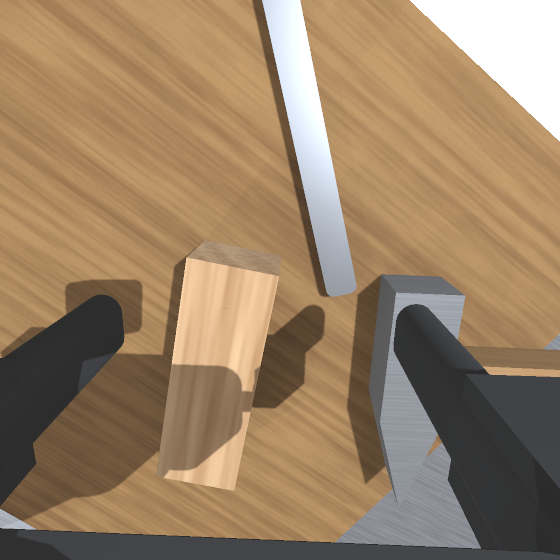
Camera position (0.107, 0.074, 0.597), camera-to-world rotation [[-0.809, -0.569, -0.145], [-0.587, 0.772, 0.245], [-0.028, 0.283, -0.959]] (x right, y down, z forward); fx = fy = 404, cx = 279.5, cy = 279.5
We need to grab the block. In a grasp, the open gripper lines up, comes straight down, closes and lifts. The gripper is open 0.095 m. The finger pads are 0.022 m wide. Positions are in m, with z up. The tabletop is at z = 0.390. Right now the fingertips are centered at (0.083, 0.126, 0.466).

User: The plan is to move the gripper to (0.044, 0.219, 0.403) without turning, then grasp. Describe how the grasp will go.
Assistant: It's held firmly, and lifts cleanly.
